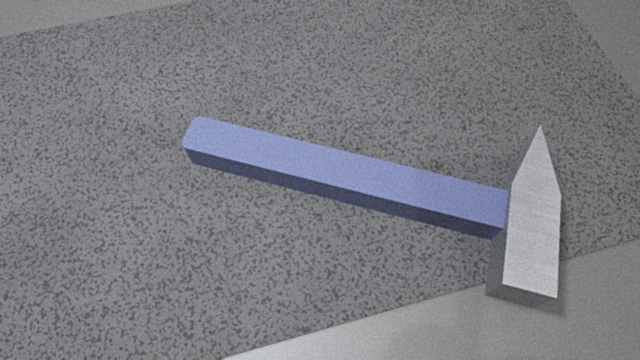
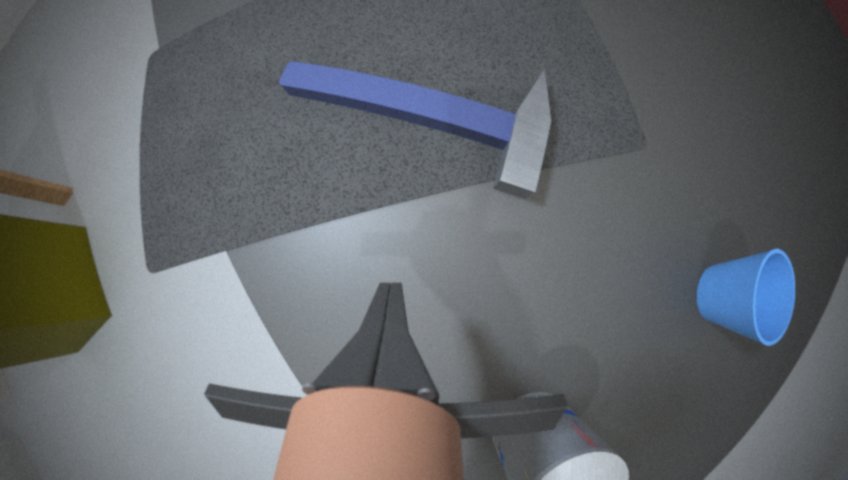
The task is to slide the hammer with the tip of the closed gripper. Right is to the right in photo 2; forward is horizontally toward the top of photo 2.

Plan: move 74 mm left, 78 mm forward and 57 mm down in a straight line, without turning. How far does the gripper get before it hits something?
All the way
